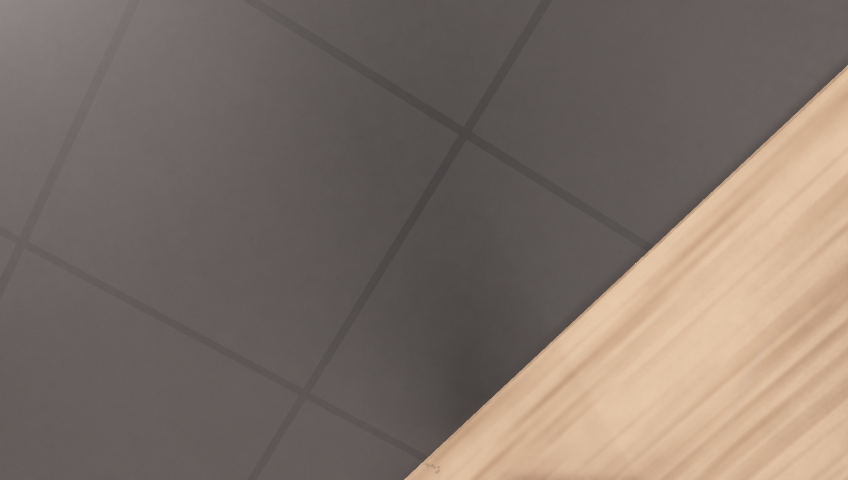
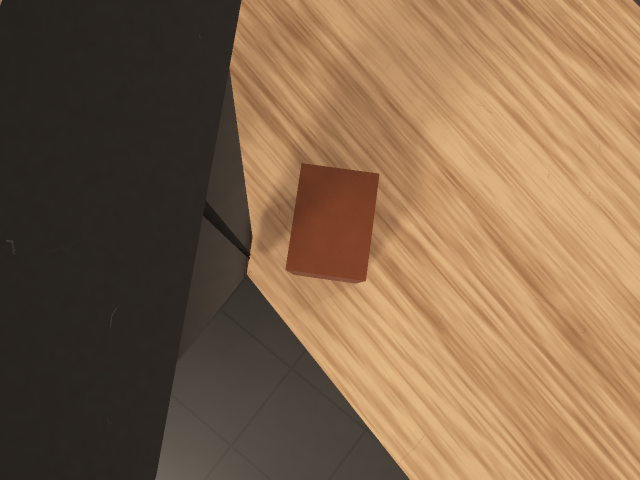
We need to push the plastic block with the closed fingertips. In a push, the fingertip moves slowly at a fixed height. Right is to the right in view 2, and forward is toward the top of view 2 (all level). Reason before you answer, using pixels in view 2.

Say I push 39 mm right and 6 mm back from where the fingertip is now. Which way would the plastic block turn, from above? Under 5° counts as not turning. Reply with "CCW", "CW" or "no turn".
Center of mass: (331, 230)
Path: (244, 255) to (327, 267)
Looking along the push, its line passes 16 mm right of the center of mass.
Pushing on the right turns it counterclockwise.
Answer: CCW
